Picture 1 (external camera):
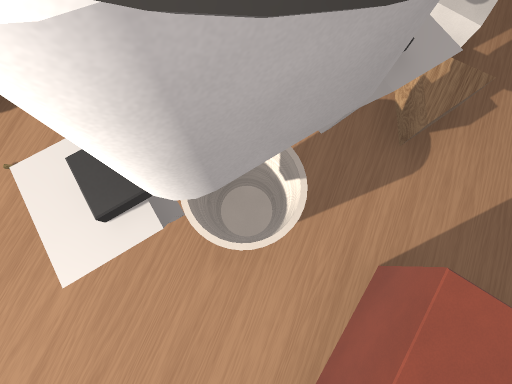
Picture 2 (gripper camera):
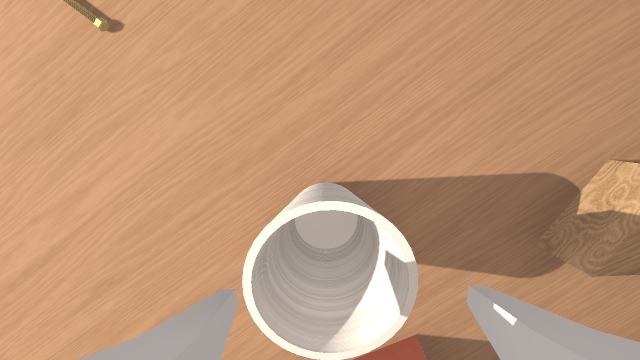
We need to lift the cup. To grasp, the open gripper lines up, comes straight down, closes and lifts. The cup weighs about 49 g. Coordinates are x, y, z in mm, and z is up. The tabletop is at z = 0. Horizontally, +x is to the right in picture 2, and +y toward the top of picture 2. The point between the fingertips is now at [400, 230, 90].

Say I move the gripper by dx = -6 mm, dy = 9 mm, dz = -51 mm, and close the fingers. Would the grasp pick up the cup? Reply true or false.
true

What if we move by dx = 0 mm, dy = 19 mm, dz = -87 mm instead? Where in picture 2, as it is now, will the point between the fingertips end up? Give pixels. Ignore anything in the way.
[337, 186]

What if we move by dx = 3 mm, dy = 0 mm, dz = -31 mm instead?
[350, 254]
